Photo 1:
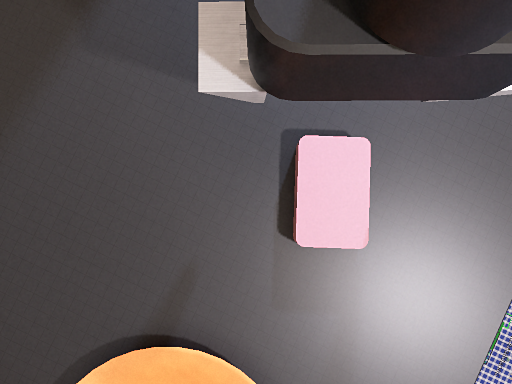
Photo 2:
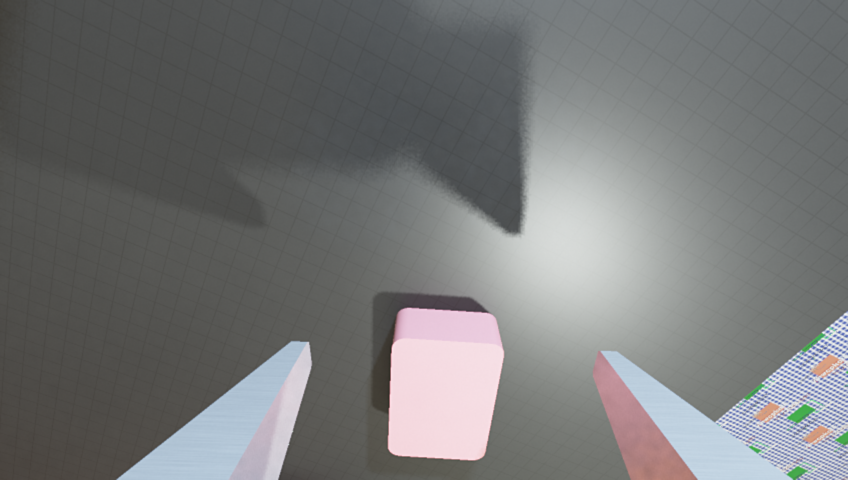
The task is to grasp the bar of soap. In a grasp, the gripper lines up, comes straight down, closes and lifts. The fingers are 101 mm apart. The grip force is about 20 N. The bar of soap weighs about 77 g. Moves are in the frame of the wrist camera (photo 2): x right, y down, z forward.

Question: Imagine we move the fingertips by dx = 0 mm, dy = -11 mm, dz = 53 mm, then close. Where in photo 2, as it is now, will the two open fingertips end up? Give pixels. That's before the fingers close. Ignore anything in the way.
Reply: (341, 299) and (549, 306)

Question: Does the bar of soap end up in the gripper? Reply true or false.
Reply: false

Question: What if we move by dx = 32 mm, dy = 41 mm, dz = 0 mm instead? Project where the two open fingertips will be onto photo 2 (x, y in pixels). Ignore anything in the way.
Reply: (400, 467) and (686, 476)

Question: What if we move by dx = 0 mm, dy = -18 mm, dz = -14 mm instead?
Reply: (297, 307) and (614, 317)

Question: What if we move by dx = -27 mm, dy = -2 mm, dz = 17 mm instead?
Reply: (253, 335) and (508, 342)
